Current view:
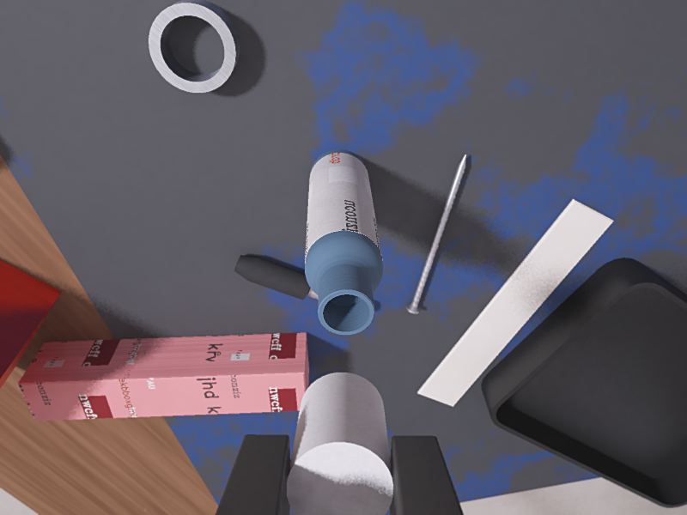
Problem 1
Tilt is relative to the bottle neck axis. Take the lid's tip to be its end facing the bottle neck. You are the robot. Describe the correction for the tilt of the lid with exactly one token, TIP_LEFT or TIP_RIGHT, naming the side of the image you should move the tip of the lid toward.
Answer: TIP_LEFT
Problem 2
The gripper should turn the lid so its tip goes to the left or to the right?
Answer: So the tip goes to the left.
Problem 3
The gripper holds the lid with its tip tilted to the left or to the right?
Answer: The tip is tilted to the right.
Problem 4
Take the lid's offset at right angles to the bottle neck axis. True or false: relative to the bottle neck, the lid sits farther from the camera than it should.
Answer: True
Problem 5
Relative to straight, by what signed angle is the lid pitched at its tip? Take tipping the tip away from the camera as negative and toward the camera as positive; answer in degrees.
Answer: -19°
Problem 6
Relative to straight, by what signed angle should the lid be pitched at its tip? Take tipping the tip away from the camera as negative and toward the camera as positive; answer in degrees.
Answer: +19°
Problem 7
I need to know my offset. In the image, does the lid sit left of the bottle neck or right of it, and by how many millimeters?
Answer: Left of it, 2.1 mm
